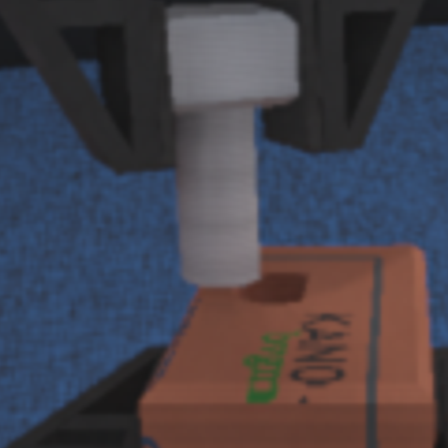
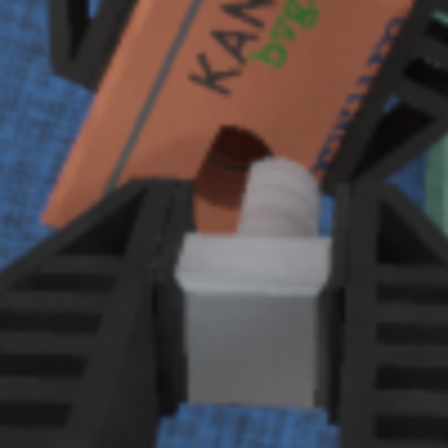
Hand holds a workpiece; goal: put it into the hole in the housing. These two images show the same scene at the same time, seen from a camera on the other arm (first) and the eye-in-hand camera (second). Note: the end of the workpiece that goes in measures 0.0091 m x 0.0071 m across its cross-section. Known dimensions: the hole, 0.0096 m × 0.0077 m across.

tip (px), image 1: (225, 273)
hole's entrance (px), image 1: (278, 287)
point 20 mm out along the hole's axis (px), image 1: (272, 99)
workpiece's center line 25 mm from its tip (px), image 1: (214, 34)
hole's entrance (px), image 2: (229, 168)
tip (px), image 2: (276, 197)
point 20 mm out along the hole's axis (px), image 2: (204, 267)
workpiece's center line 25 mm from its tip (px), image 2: (253, 334)
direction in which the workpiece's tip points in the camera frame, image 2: [0.04, -0.33, 0.94]
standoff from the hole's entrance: 1 mm
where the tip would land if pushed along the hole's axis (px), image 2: (277, 191)
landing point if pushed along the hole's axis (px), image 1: (226, 287)
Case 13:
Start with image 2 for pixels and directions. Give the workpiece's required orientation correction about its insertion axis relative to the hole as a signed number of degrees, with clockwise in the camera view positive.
25°
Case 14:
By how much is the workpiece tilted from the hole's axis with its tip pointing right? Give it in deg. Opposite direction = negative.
0
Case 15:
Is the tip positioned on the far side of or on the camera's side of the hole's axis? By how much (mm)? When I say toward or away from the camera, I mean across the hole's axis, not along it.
far side, 2 mm
